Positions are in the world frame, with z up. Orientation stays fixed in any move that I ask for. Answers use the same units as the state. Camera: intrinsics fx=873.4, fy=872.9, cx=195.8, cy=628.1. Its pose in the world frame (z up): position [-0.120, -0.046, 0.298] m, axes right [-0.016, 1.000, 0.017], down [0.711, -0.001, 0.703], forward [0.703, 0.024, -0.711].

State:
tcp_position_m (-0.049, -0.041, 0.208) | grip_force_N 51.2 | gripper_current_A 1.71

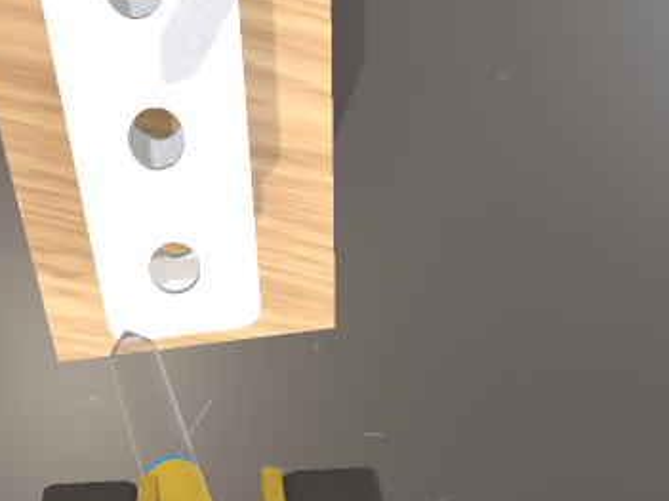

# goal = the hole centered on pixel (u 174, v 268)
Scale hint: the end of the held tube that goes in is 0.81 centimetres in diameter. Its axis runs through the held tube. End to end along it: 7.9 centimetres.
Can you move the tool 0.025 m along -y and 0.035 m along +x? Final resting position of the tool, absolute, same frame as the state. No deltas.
(-0.014, -0.066, 0.208)
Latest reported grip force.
51.2 N
